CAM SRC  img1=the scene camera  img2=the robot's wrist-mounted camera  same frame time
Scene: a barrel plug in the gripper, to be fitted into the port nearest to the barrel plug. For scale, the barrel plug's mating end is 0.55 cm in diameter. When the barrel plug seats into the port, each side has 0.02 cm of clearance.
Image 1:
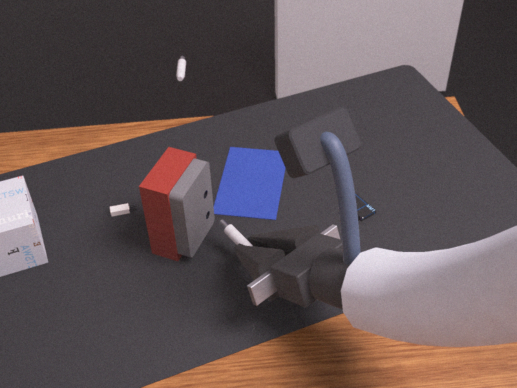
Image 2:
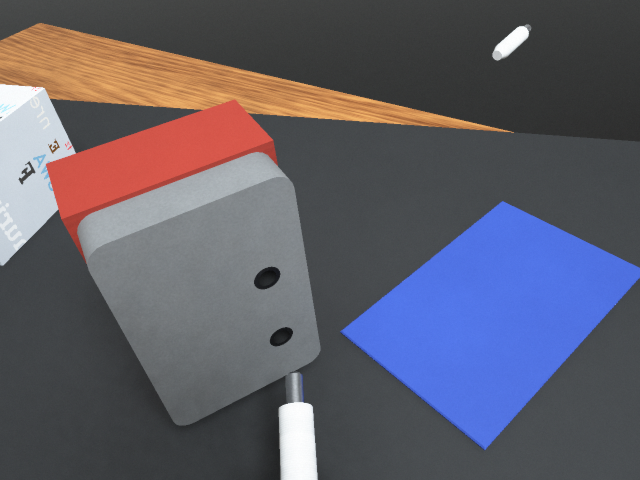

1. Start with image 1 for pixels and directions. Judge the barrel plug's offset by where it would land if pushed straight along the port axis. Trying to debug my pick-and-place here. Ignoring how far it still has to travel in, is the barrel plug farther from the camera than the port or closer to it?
Closer

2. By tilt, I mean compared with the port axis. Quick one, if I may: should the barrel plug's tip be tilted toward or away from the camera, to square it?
Toward

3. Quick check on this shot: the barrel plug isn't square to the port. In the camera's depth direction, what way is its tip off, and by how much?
Away from the camera, 7°

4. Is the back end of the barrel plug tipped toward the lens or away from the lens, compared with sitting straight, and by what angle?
Toward the lens, 7°

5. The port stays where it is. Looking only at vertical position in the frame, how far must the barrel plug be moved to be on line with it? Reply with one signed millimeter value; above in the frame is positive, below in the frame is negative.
+2 mm

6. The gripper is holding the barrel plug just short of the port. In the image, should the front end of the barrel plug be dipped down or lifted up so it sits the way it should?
down

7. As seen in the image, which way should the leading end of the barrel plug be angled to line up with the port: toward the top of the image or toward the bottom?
bottom
